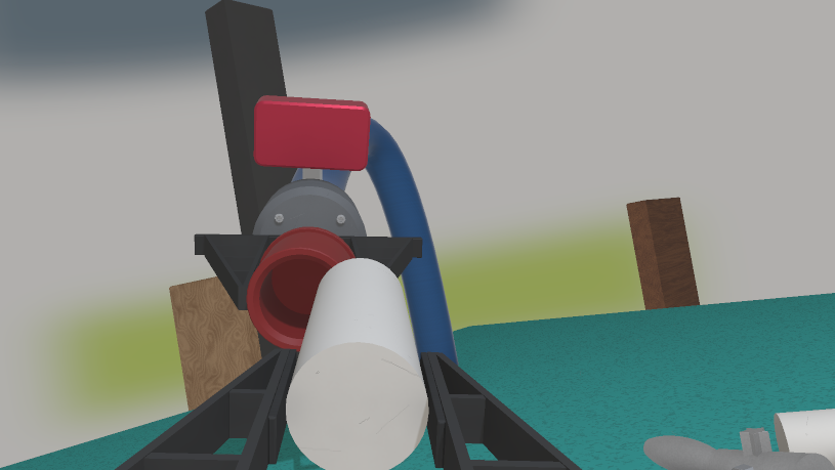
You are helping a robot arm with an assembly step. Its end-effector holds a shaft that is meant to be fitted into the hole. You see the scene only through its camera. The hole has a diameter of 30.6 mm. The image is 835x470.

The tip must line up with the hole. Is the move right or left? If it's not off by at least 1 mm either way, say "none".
Left

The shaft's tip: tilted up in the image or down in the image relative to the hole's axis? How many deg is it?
0.0°

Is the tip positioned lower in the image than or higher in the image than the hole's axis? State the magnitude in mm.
4.7 mm higher

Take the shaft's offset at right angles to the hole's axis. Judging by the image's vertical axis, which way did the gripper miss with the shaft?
Up

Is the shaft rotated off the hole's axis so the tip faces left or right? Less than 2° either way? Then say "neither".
neither

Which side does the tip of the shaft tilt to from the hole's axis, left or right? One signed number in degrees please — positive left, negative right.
0.0

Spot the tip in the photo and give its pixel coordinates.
(360, 301)

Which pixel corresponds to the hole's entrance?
(300, 300)

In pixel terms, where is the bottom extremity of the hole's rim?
(301, 340)

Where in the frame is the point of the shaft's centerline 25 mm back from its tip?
(359, 322)

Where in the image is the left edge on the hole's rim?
(258, 300)

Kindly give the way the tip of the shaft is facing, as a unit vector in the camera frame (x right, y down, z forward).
[-0.01, -0.18, 0.98]

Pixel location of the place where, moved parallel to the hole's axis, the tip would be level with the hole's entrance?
(360, 288)

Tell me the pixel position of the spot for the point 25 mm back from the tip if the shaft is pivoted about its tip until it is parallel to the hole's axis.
(359, 322)
